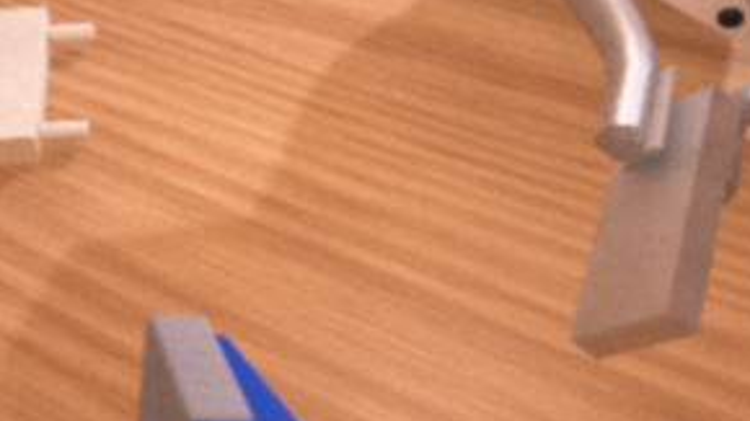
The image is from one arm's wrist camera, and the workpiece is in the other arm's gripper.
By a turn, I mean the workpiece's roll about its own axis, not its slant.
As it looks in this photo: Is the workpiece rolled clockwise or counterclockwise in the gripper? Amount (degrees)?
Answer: 9 degrees clockwise
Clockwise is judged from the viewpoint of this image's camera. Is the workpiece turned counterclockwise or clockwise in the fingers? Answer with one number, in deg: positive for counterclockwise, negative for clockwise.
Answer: -9
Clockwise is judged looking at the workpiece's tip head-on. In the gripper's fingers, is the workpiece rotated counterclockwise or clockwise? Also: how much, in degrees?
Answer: 9 degrees clockwise
